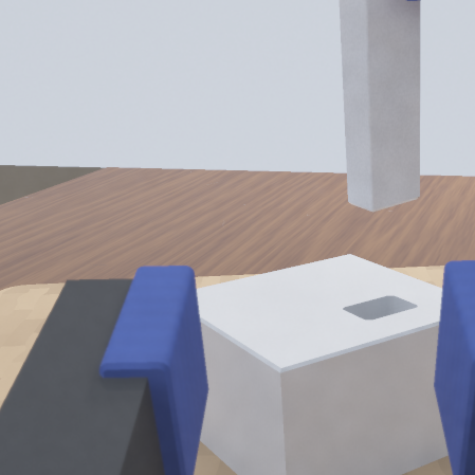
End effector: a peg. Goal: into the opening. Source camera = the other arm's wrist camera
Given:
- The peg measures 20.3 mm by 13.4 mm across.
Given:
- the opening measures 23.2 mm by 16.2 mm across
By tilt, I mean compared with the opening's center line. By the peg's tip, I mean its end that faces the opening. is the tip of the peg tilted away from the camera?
yes

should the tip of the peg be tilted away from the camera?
no

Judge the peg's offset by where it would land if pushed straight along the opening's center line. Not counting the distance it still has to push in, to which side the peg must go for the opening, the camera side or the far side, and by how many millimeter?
To the far side, 5 mm.

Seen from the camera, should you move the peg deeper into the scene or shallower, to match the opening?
Deeper

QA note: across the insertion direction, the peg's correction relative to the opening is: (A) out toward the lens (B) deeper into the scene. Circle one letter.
B

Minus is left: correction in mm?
-1 mm
